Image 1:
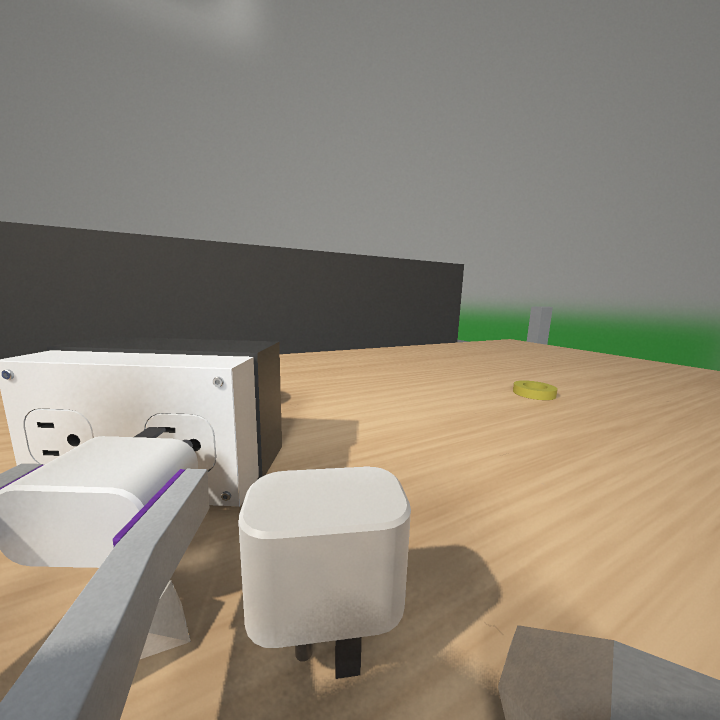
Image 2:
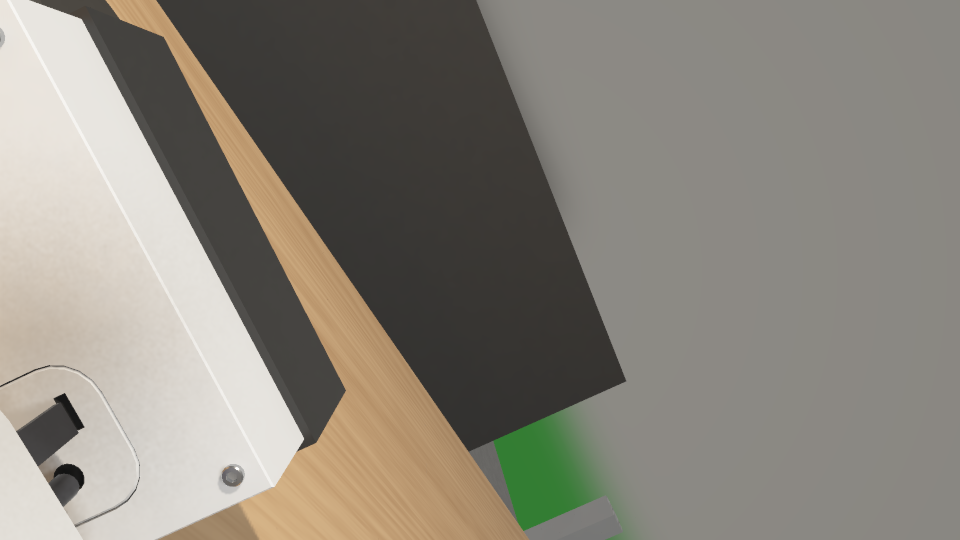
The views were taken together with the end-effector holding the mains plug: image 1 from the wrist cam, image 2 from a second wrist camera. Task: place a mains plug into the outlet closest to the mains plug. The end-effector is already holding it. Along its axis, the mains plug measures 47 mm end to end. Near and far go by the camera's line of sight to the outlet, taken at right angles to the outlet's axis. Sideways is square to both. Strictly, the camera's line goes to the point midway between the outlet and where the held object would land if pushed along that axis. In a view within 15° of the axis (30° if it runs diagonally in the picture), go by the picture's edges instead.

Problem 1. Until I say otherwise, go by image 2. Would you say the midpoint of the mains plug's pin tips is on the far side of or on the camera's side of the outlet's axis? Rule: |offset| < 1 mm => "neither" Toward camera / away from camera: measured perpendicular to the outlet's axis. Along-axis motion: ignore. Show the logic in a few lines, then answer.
Image 2: tip at (50, 456), outlet at (53, 451)
Image 1: tip at (172, 443), outlet at (180, 444)
Let g be the gap along the axis, d the offset away from image 2's camera, and s the offset downward in image 2
s ≈ 0.6 mm
In image 2 it looks 0.9 mm out along the axis: 0.6 g + 0.8 d = 0.9
In image 1 it looks -2.2 mm across the axis (down is positive): 0.86 d + 0.5 s = -2.2
Solving: g = 5.4 mm, d = -2.9 mm
So: camera's side
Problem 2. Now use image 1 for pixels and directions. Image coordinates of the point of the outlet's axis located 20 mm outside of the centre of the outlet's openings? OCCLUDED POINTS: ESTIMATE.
(147, 470)
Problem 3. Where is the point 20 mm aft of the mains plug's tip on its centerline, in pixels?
(139, 471)
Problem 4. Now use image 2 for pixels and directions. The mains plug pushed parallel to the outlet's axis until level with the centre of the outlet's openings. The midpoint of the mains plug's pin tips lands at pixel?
(67, 444)
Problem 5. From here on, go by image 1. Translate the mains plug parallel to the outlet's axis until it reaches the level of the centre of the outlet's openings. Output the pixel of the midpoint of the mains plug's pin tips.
(179, 437)
